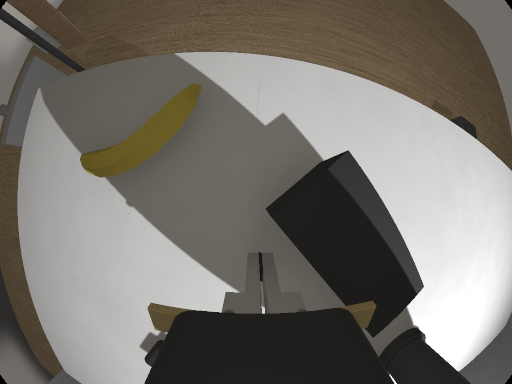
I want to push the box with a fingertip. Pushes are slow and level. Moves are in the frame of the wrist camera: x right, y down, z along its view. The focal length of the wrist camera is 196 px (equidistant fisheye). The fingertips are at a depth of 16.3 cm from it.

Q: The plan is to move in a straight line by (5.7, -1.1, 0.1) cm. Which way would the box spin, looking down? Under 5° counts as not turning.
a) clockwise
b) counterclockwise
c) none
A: a

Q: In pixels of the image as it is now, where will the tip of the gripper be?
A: (323, 244)

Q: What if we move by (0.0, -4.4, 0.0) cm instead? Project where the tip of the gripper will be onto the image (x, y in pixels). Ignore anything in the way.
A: (260, 208)
